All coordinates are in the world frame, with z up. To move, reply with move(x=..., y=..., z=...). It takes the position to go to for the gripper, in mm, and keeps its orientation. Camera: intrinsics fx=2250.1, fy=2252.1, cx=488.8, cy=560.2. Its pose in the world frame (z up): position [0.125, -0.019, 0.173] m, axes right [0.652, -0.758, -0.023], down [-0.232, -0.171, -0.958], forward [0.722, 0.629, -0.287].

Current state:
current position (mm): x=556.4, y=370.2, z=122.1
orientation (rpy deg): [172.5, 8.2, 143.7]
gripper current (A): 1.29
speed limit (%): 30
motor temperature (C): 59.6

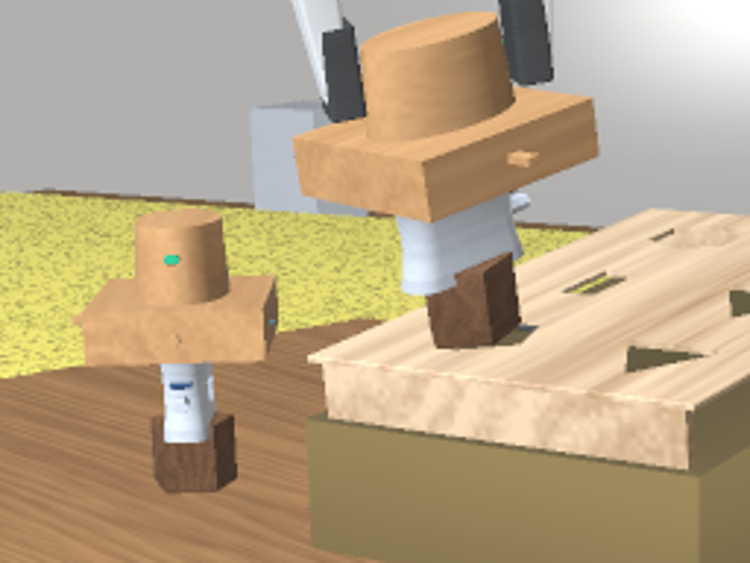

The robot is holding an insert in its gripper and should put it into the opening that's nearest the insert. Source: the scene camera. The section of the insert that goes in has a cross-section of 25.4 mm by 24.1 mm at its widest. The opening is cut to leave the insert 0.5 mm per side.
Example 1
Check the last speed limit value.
30%

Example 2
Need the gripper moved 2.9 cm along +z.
move(x=556.4, y=370.2, z=151.1)
